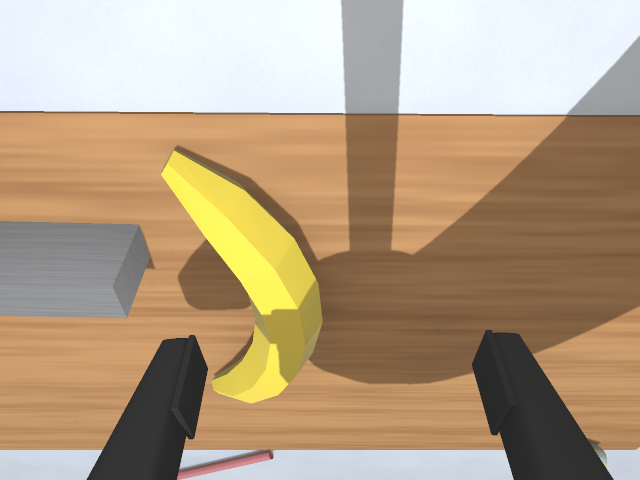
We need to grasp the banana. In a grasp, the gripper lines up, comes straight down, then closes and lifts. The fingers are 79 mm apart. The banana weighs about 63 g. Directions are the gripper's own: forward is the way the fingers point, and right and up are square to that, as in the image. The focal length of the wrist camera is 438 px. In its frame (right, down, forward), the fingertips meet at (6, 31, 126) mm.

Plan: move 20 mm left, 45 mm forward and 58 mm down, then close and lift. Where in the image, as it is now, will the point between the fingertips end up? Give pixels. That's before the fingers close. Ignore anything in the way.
(290, 333)

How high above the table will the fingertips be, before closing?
9 mm

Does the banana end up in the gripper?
Yes.
